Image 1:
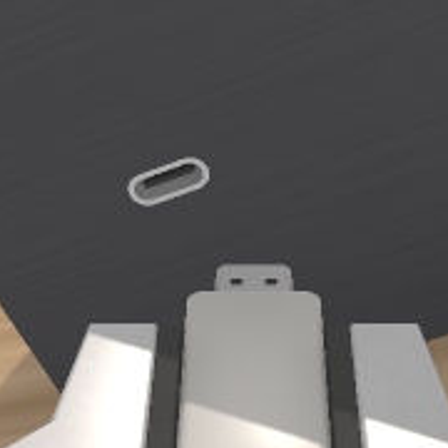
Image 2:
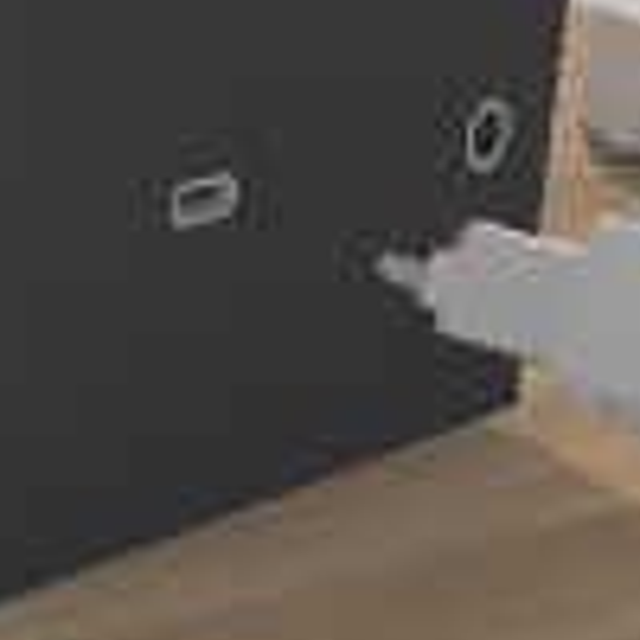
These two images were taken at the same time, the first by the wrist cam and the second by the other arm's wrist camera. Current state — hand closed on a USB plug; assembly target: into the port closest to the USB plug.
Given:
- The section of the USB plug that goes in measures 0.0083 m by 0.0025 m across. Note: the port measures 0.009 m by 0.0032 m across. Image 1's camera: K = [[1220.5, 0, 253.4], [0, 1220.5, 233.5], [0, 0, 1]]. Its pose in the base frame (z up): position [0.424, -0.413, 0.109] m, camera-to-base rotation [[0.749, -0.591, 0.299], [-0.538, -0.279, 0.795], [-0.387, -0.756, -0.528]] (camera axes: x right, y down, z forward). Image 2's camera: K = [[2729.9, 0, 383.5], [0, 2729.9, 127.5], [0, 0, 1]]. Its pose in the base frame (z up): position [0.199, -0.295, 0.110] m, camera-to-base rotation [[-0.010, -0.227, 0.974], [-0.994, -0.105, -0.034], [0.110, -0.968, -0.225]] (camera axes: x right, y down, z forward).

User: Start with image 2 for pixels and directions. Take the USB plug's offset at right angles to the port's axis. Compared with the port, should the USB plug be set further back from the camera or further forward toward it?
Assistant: Further forward
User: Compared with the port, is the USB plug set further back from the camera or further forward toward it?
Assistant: Further back
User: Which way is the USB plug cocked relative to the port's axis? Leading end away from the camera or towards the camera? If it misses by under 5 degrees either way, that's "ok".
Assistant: ok
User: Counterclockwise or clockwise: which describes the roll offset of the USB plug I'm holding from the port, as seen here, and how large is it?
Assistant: Clockwise, 23°.
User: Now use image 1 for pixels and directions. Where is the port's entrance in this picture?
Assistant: [168, 181]
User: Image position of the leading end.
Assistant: [253, 272]
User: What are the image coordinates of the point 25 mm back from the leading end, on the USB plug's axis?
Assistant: [253, 432]
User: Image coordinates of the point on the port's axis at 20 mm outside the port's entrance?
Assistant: [158, 280]
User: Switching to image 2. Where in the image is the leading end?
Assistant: [398, 270]
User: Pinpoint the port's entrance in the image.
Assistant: [203, 200]
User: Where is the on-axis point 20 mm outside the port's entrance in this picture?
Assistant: [364, 248]
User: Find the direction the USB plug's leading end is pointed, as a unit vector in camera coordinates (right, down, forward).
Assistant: [-0.81, -0.22, 0.54]
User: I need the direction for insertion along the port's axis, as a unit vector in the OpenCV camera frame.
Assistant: [-0.81, -0.22, 0.54]
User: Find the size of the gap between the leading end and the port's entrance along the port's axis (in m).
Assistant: 0.018 m
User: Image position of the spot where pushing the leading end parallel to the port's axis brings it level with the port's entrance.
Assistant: [256, 227]
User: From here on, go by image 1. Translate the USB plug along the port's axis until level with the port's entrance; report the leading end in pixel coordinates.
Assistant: [253, 184]
